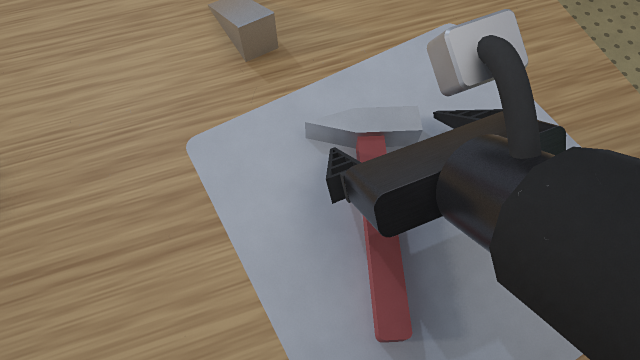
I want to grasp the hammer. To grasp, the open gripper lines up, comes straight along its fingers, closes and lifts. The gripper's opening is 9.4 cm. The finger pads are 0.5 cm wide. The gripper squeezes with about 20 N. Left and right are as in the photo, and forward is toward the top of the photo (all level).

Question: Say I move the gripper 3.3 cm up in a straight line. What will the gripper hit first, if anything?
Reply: Nothing
